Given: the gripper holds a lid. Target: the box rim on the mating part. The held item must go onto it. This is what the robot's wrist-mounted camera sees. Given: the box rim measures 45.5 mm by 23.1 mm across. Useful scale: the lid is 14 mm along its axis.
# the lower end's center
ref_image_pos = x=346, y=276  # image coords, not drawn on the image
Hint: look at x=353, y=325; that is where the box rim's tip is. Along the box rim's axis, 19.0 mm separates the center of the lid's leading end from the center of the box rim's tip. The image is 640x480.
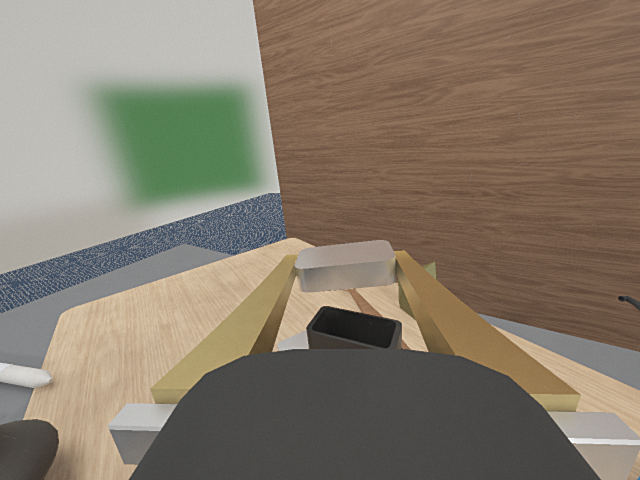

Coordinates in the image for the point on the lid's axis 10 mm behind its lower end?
x=344, y=259
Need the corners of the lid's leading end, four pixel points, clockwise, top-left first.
x=304, y=269, x=389, y=260, x=399, y=284, x=297, y=294
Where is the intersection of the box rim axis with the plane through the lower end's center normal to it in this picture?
x=351, y=293
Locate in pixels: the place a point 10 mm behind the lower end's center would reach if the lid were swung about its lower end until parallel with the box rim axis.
x=345, y=259
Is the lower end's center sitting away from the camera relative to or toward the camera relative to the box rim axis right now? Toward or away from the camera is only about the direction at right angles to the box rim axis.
Away
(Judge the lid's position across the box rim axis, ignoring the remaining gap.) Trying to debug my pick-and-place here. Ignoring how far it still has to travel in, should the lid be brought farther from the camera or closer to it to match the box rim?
Closer
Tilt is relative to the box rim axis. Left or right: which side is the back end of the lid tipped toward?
Left
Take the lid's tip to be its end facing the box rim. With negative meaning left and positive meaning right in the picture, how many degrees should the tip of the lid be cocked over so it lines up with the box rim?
-3°
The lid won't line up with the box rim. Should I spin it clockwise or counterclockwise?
Spin it 21° clockwise.
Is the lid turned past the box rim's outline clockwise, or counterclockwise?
counterclockwise
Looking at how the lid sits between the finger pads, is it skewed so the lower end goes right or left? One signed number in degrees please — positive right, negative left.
4
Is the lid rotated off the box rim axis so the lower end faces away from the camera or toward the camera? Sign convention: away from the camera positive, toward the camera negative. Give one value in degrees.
-1
